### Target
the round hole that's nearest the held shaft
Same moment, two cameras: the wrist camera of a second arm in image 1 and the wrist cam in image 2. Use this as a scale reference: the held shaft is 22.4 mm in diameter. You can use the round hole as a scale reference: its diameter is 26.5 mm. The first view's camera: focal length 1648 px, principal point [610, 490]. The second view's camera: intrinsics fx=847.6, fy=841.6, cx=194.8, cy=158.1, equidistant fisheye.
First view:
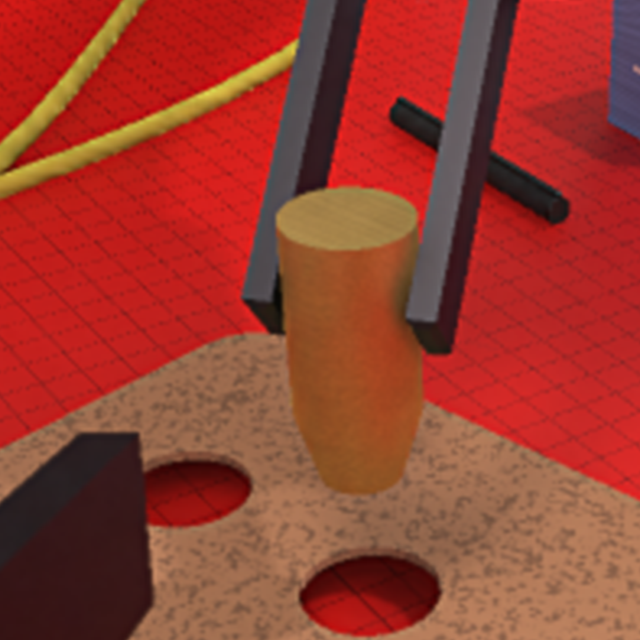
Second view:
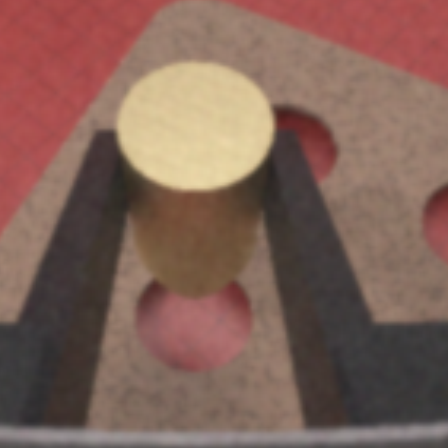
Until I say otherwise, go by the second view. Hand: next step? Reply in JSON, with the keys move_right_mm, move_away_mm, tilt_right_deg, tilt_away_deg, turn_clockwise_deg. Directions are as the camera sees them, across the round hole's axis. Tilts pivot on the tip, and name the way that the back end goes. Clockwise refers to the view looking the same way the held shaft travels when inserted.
{"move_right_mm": -0.2, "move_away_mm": -0.3, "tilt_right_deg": 0, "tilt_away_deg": 0, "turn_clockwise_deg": 0}
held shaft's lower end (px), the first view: [361, 470]
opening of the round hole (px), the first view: [370, 590]
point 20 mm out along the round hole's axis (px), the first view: [365, 503]
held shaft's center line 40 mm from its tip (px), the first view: [350, 268]
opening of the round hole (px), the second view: [193, 315]
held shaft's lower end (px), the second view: [195, 264]
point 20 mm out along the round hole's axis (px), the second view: [193, 280]
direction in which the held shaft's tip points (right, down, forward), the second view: [0.00, 0.53, 0.85]
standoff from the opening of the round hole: 27.2 mm
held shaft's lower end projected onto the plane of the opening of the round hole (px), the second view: [194, 314]
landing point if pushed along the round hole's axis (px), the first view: [368, 590]
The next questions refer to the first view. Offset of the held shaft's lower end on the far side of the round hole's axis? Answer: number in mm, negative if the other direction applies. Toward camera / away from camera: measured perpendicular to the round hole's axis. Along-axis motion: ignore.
-0.2
